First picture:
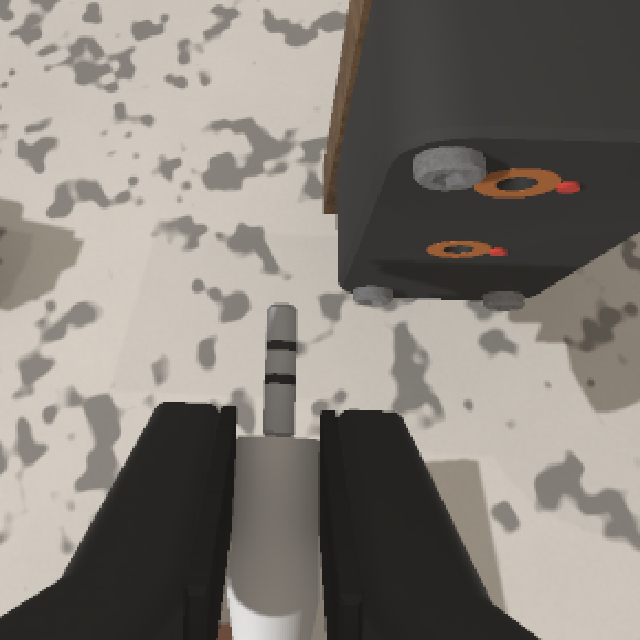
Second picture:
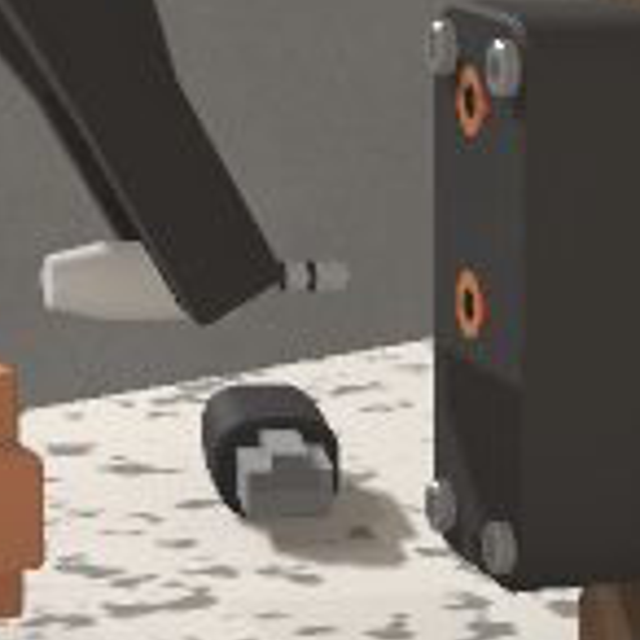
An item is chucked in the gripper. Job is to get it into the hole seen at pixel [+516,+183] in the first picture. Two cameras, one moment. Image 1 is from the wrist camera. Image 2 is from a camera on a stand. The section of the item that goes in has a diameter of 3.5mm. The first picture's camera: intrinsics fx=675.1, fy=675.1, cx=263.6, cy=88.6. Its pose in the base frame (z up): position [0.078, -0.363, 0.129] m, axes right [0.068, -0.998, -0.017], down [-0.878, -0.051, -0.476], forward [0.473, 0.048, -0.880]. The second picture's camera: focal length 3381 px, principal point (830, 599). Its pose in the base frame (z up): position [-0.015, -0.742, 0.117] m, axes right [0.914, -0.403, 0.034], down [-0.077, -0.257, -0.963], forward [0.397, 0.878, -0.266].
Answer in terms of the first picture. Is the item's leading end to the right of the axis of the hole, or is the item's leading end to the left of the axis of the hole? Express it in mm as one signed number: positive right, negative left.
-25

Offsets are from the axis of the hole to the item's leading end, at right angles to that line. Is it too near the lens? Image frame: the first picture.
No

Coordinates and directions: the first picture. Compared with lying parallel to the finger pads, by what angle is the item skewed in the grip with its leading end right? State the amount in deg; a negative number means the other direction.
0
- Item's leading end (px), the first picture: (282, 305)
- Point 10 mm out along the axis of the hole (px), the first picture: (532, 294)
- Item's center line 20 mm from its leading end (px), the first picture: (276, 503)
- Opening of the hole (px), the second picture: (470, 101)
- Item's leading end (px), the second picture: (347, 275)
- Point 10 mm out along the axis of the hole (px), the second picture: (383, 103)
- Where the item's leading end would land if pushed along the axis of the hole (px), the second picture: (408, 272)
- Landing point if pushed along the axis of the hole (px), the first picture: (284, 243)
